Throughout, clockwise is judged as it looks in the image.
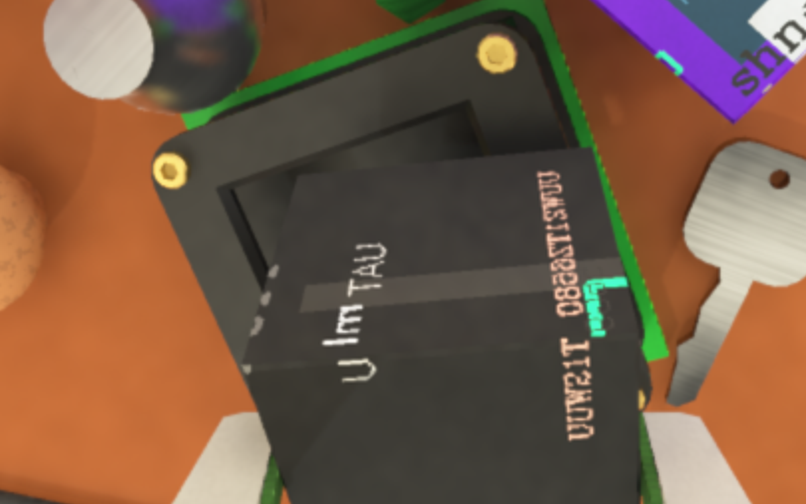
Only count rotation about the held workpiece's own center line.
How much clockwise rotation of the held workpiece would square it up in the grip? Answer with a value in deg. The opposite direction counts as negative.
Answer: 7
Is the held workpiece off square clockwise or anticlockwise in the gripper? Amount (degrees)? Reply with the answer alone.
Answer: anticlockwise, 7°
